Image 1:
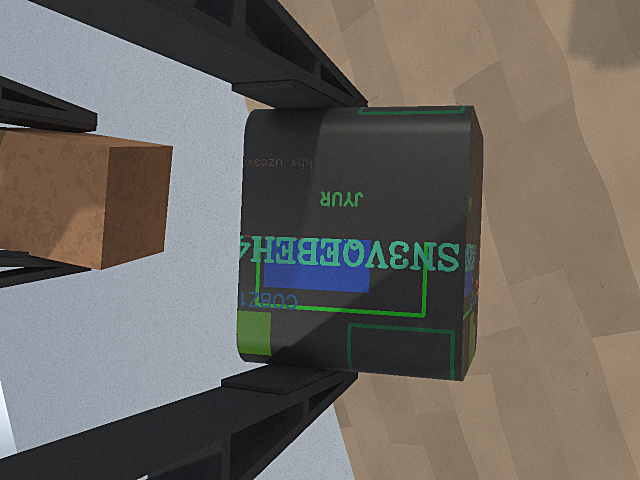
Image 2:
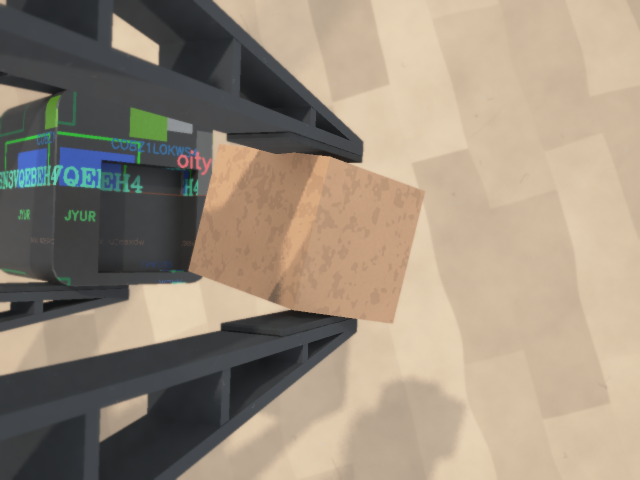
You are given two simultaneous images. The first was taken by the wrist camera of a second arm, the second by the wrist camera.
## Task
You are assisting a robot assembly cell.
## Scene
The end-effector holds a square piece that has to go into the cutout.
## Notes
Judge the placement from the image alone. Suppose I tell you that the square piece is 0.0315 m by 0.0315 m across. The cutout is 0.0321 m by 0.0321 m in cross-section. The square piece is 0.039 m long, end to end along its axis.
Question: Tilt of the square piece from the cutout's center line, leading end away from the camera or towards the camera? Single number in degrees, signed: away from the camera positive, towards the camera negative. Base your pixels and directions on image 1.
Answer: -1
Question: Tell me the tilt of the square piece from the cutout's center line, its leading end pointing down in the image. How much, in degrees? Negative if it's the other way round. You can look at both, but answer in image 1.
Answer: +8
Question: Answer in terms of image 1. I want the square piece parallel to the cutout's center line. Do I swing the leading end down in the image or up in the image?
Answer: up
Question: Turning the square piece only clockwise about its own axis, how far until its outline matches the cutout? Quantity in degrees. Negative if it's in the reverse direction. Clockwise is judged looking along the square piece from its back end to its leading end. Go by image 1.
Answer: -9
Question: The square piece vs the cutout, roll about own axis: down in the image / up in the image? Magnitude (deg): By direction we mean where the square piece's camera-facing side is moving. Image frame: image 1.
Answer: 9° down
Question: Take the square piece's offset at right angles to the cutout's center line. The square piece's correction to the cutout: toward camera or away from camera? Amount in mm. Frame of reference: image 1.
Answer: Toward camera, 5.1 mm.
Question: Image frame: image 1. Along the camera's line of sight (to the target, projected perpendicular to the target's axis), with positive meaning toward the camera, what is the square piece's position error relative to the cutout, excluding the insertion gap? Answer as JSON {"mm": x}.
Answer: {"mm": -5.1}
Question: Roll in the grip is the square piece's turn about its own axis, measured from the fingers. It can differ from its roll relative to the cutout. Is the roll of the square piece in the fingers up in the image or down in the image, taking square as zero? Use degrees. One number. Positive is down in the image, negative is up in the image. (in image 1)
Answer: +9
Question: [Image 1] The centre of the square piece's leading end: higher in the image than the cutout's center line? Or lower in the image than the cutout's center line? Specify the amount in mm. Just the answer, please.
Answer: 0.4 mm lower
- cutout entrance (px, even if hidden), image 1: (286, 206)
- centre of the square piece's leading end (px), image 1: (139, 204)
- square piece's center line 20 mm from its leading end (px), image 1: (76, 192)
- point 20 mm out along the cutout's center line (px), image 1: (212, 204)
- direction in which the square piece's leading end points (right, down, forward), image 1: [0.95, 0.17, -0.28]
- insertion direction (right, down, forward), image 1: [0.96, 0.04, -0.28]
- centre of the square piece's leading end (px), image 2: (254, 219)
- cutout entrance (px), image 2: (150, 218)
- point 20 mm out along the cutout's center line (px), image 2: (186, 219)
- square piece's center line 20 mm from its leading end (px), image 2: (304, 232)
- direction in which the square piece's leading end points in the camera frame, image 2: [-0.67, -0.16, 0.73]
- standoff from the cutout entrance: 44.1 mm
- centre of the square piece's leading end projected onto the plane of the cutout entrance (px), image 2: (165, 219)
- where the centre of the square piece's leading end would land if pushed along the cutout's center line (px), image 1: (292, 207)
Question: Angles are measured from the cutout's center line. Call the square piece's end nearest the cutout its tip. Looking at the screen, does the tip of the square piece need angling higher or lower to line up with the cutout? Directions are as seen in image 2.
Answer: Lower
